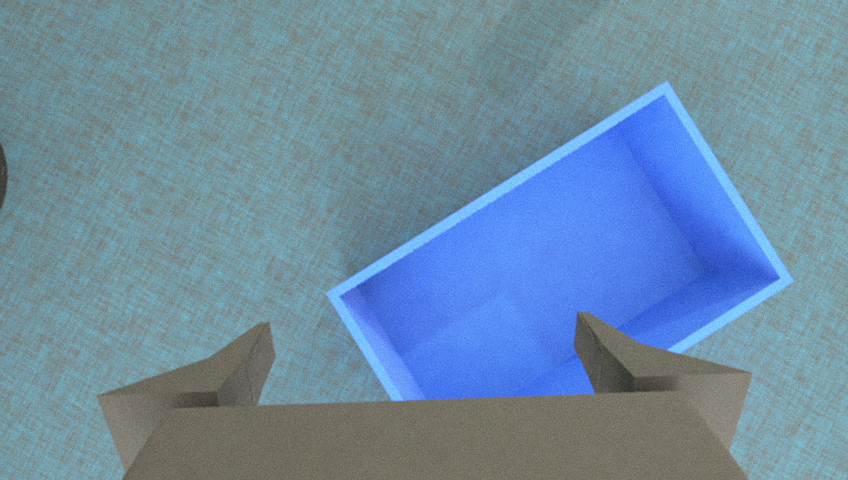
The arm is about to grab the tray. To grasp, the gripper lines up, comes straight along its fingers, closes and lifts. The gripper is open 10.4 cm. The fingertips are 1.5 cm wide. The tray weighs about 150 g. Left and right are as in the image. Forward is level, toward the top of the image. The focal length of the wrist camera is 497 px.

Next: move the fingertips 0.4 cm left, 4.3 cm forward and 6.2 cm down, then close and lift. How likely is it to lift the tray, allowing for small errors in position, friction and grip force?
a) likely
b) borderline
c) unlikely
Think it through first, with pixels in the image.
Open fingertips: [303, 222] and [525, 215]
Their height above the table: 3.4 cm
Way in: clear.
The fingers overlap it by 3.0 cm from their tips.
Width at the pads: 5.6 cm
Once gripped, the pads press on it head-on.
Weight: about 150 g
Center of mass: [539, 281]
The pads can hold that.
Answer: a

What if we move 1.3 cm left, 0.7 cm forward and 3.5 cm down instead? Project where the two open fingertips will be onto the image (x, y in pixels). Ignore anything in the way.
[266, 308] and [518, 299]

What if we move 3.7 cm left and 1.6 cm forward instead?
[164, 293] and [467, 283]

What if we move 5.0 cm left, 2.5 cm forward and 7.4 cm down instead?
[216, 260] and [426, 253]
